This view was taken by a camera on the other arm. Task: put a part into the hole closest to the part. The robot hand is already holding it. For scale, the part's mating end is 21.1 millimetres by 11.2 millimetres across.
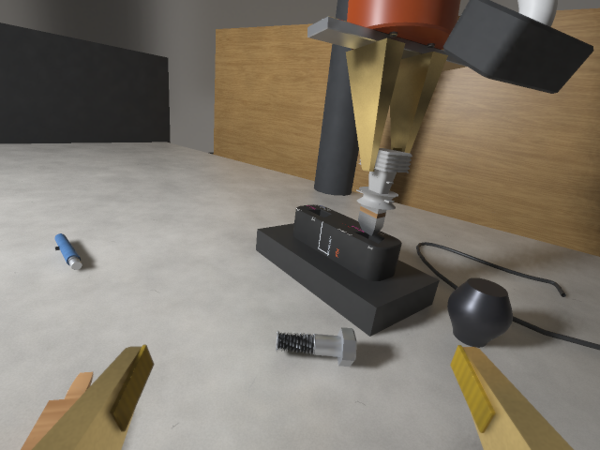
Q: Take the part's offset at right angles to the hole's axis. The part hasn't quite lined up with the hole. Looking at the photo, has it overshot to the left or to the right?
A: It has overshot to the left.
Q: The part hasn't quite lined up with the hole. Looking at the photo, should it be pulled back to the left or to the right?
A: It should be pulled back to the right.
